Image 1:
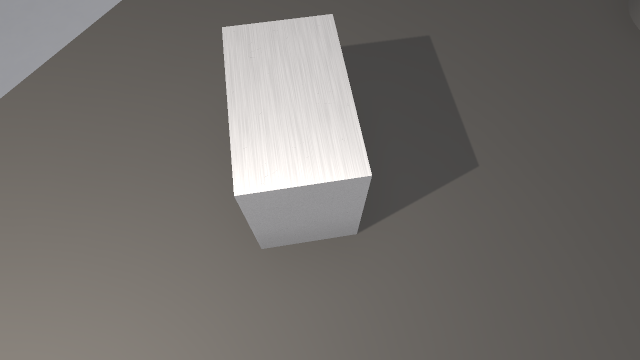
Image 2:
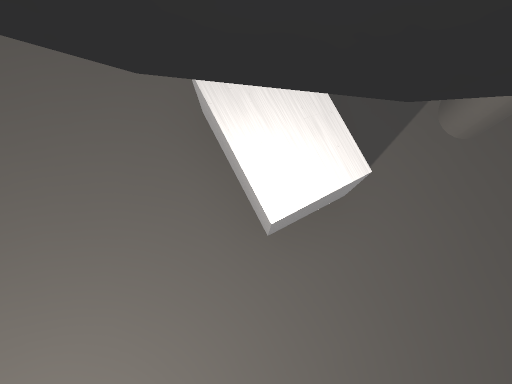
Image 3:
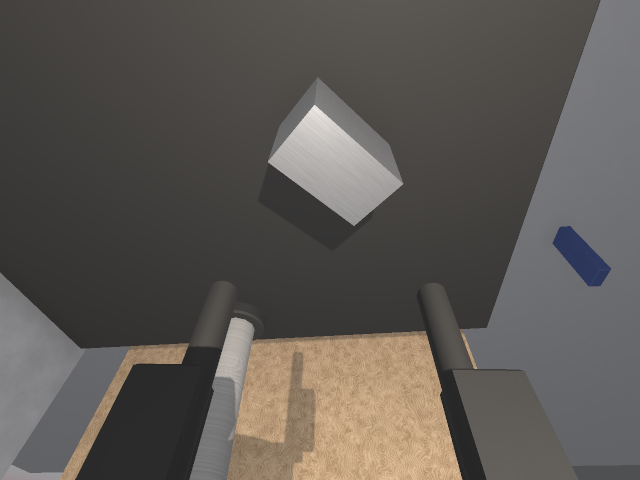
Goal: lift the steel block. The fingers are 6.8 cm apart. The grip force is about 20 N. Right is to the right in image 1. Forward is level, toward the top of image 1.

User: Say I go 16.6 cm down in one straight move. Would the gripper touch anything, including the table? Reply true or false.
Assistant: false
